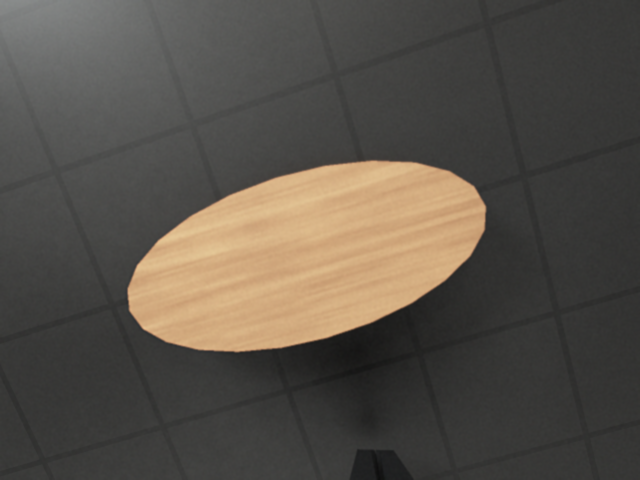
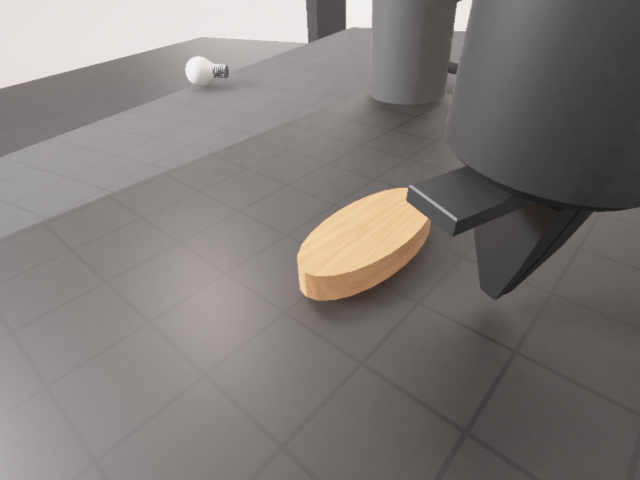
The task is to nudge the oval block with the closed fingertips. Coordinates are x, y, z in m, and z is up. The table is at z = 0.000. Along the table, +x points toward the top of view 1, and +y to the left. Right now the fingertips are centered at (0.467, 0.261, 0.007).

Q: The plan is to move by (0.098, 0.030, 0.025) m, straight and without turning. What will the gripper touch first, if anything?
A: Nothing

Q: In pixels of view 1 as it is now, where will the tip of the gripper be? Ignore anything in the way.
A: (239, 65)

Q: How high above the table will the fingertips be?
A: 0.031 m
